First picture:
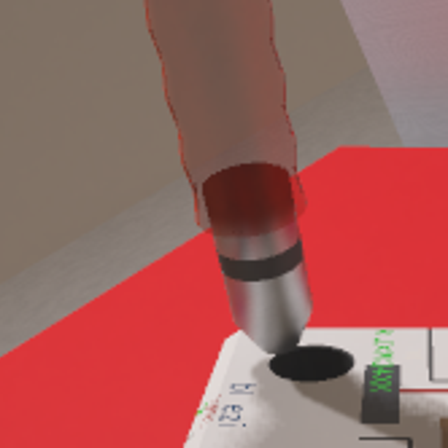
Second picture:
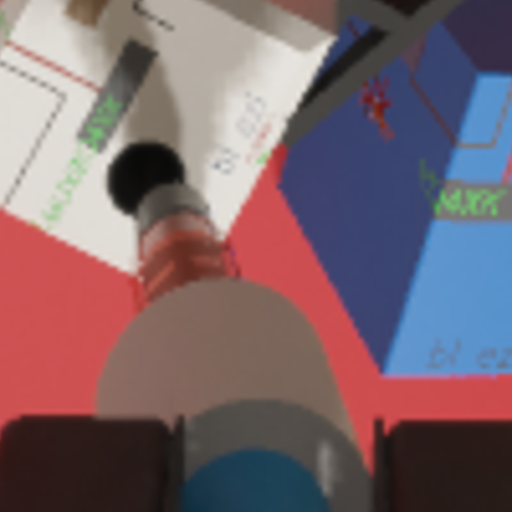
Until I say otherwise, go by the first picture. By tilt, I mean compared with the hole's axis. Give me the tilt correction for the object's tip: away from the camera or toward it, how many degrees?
Toward the camera, 9°
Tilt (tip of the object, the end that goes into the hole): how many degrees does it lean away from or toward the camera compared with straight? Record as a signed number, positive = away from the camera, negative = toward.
9°
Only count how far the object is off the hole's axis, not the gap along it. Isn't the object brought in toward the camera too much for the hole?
No
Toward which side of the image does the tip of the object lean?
Right
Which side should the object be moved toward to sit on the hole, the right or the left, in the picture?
right
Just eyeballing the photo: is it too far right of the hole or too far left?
It's too far left.
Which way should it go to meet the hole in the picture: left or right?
Right
